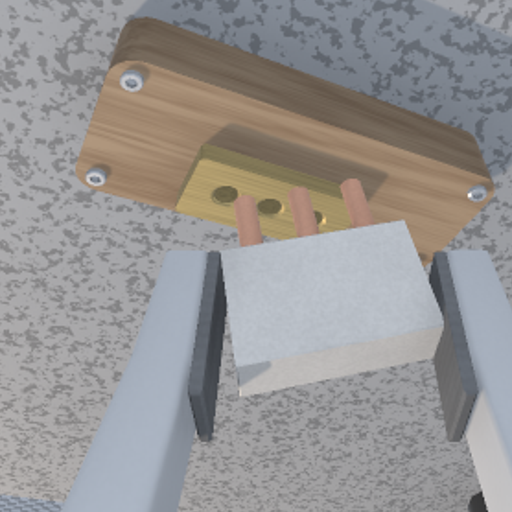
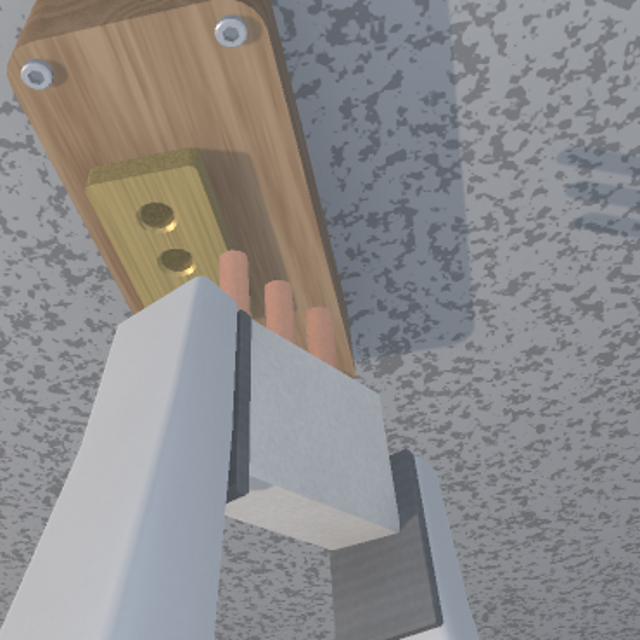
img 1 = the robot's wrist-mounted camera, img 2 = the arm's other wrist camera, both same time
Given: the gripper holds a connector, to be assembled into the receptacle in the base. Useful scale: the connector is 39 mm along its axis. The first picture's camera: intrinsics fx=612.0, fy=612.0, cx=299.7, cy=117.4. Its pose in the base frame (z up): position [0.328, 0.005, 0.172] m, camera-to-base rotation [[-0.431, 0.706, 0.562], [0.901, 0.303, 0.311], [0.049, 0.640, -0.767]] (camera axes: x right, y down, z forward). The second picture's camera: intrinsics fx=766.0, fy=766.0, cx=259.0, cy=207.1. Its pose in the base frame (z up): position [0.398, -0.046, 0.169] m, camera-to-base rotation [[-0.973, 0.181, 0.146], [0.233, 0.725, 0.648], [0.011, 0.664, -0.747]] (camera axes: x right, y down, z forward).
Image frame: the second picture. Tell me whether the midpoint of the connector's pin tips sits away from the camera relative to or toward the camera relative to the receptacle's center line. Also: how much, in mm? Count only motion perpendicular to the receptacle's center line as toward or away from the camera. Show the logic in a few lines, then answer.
The second picture: leading end at (277, 287), receptacle at (176, 262)
The first picture: leading end at (297, 193), receptacle at (269, 208)
Let g be the gap along the axis, d the offset away from the second picture's camera, and s the offset to the right in the second picture
s ≈ 18.6 mm
In the second picture it looks 2.7 mm out along the axis: 0.72 g + 0.69 d - 0.06 s = 2.7
In the first picture it looks 6.3 mm across the axis (right is positive): 0.76 d + 0.65 s = 6.3
Solving: g = 12.6 mm, d = -7.6 mm
Answer: toward, 7.6 mm

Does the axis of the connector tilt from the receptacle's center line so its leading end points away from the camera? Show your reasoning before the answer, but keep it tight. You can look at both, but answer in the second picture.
Leading end at (277, 287)
30 mm back along its center line: (290, 456)
If it were straight, that would be at (283, 440)
The difference has a component of 17.9 px away from the camera
At about 3.68 px/mm, that's 17.9 / 3.68 = 4.9 mm
Its tail end leans asin(4.9 / 30) = 9° that way, so its leading end points toward the camera
Answer: no

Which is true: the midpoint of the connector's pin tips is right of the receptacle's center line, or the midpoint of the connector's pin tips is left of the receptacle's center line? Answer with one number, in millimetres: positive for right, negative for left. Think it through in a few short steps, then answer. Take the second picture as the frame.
Leading end at (277, 287), receptacle at (176, 262)
Gap along the axis ≈ 12.8 mm
Pushed straight in, it lands at (275, 236)
Its miss has a component of 98.0 px right
Scale that way ≈ 5.27 px/mm
Offset = 98.0 / 5.27 = 18.6 mm
Answer: 18.6

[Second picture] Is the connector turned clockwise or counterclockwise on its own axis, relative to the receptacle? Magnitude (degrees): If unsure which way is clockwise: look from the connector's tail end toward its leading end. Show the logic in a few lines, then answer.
Across its leading end, its midline runs from (268, 292) to (287, 282)
Matched to the receptacle, that would run from (265, 289) to (289, 285)
So it's rolled about 26° counterclockwise
Answer: counterclockwise, 26 degrees

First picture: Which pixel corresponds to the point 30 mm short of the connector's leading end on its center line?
(329, 316)

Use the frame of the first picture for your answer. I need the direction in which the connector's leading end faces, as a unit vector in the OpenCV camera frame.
[-0.20, -0.68, 0.70]

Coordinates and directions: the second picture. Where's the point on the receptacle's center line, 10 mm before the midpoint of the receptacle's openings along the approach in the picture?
(173, 302)

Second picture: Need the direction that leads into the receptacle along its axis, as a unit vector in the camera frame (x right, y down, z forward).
[-0.01, -0.66, 0.75]

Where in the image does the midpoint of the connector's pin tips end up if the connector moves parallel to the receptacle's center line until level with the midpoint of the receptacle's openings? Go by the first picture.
(295, 154)
